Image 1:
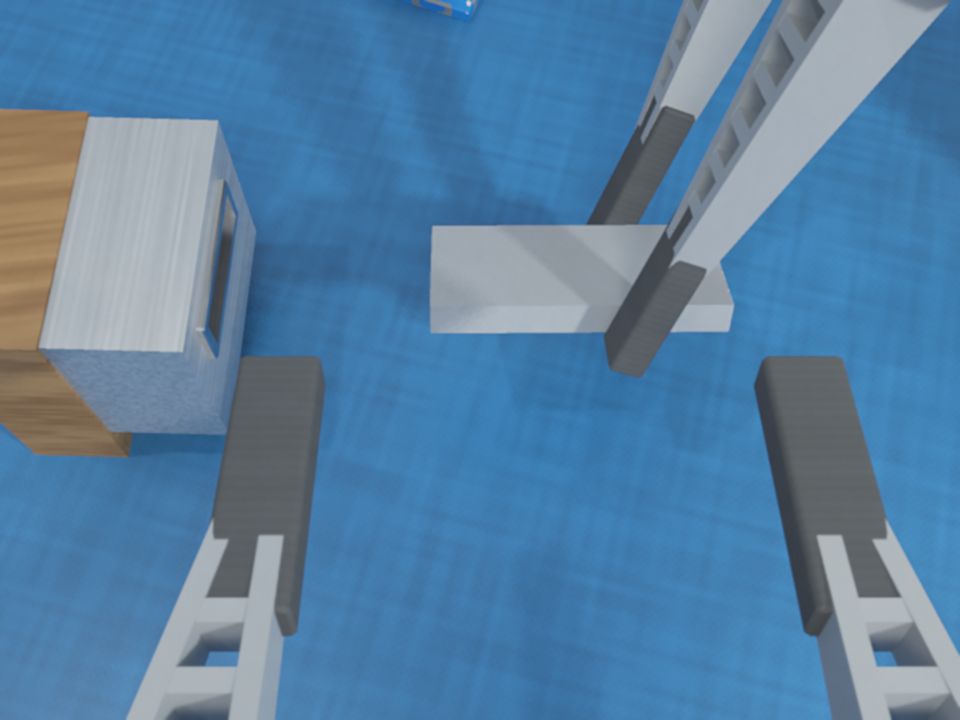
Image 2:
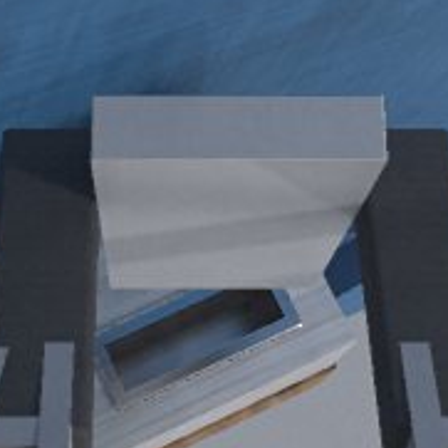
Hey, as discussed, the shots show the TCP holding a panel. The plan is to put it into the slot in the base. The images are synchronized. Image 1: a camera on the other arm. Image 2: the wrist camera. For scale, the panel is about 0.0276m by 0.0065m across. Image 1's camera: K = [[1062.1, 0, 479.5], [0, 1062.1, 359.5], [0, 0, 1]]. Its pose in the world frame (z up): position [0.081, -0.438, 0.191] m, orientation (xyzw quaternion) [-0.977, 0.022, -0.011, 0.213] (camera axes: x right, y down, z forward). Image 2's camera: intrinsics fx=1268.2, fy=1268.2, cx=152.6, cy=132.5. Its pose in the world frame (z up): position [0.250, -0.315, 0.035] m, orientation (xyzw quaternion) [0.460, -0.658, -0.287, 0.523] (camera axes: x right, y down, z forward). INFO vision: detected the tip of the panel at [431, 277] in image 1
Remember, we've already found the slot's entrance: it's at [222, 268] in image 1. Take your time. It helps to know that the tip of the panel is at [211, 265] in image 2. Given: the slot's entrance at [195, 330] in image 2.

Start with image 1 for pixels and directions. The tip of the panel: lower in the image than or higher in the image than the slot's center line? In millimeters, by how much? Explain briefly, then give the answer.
Tip at [431, 277], slot at [222, 268]
Gap along the axis ≈ 41.7 mm
Pushed straight in, it lands at [223, 272]
Its miss has a component of 3.4 px down in the image
Scale that way ≈ 5.01 px/mm
Offset = 3.4 / 5.01 = 0.7 mm
=> Lower, 0.7 mm

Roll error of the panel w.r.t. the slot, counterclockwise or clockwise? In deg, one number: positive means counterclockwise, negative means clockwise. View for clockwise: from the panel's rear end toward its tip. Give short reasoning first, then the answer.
Across its tip, its midline runs from [430, 264] to [431, 290]
Matched to the slot, that would run from [430, 269] to [431, 285]
So it's rolled about 25° clockwise
=> -25

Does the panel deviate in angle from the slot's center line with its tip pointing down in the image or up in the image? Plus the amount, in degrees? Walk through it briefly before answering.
Tip at [431, 277]
50 mm back along its center line: [679, 276]
If it were straight, that would be at [679, 284]
The difference has a component of 7.8 px up in the image
At about 4.98 px/mm, that's 7.8 / 4.98 = 1.6 mm
Its rear end leans asin(1.6 / 50) = 2° that way, so its tip points down in the image
=> Down, 2 degrees

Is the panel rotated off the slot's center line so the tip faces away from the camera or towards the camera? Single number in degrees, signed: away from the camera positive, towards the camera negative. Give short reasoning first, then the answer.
If it were straight, the panel would be seen about 87° from end-on
It's seen about 89° from end-on
Its rear end leans 89 - 87 = 2° away from the camera, so its tip points towards the camera
=> -2

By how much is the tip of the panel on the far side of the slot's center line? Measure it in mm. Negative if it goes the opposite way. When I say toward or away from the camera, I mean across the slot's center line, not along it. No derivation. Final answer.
1.1

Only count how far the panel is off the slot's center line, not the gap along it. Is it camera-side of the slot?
No.
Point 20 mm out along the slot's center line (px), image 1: [322, 271]
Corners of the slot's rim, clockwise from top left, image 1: [227, 193], [235, 216], [217, 344], [208, 325]
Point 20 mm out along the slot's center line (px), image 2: [203, 306]
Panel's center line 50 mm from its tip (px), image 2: [233, 153]
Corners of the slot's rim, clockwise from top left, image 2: [104, 344], [262, 272], [285, 317], [125, 392]
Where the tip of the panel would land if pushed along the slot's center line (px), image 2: [192, 323]
